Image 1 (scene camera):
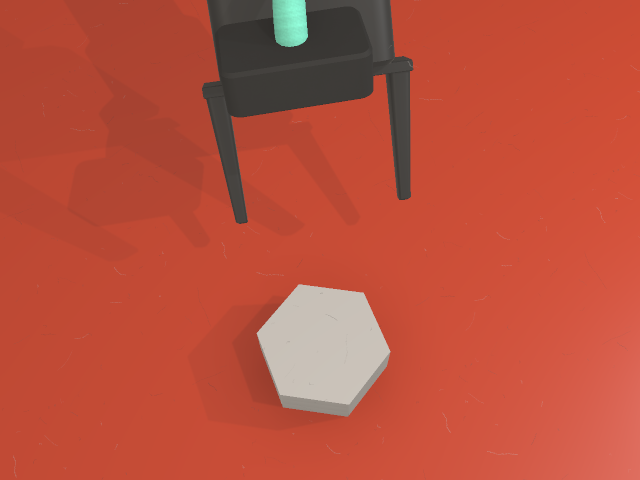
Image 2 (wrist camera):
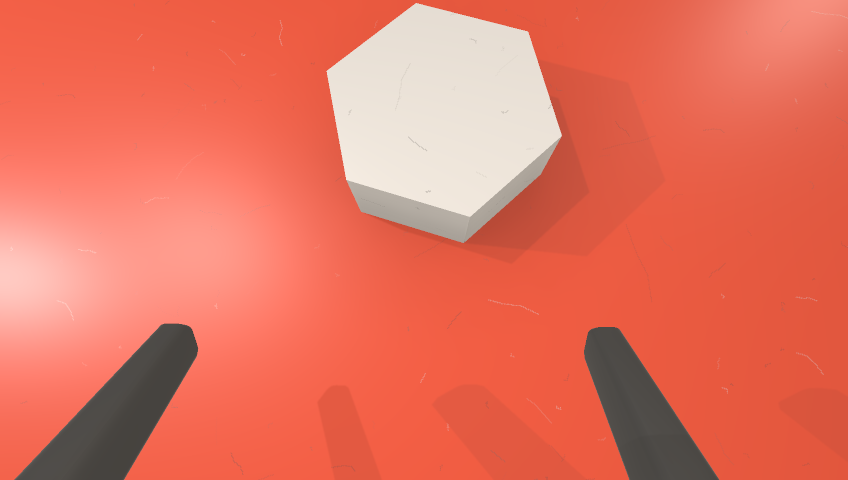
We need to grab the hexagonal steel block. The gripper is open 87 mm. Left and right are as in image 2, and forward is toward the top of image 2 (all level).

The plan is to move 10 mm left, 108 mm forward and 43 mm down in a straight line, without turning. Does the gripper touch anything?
Yes
